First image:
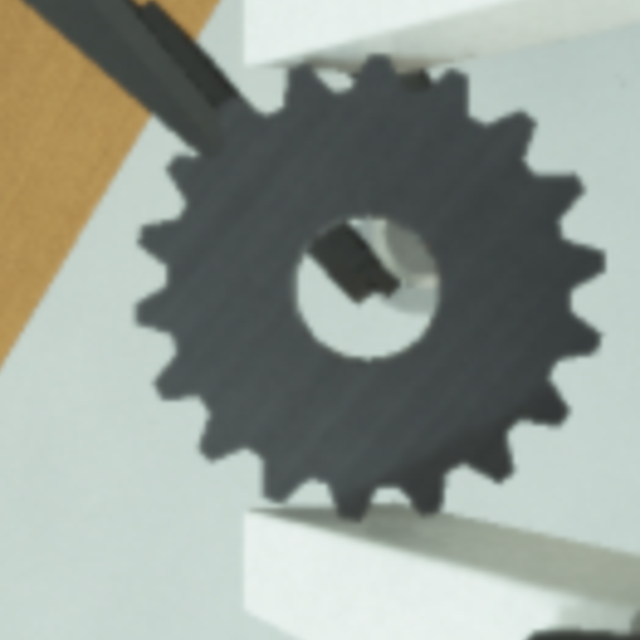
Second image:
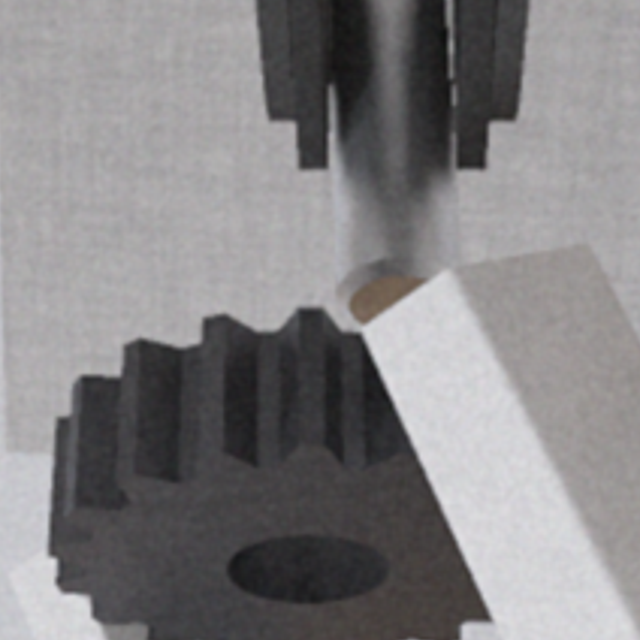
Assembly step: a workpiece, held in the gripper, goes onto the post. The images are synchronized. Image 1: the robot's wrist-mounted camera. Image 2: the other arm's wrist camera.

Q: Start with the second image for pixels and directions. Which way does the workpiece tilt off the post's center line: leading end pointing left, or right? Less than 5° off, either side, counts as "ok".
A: ok
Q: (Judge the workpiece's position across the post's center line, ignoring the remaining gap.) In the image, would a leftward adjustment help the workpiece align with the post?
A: No
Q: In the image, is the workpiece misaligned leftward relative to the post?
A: Yes
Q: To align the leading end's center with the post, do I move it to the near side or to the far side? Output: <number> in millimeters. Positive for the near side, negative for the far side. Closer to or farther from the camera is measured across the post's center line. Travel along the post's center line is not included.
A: +0.5
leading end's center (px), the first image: (367, 288)
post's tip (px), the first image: (429, 232)
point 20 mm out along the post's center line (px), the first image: (432, 224)
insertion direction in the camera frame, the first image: [0.17, 0.00, 0.98]
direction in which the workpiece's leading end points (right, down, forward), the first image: [0.17, 0.00, 0.98]
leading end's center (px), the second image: (307, 445)
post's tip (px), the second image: (400, 305)
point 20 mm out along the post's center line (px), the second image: (409, 549)
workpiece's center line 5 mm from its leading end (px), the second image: (307, 507)
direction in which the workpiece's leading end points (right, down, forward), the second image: [-0.03, -0.90, 0.43]
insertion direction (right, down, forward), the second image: [-0.03, -0.90, 0.43]
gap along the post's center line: 11.3 mm
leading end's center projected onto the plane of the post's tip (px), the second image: (306, 311)
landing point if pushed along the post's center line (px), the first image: (369, 288)
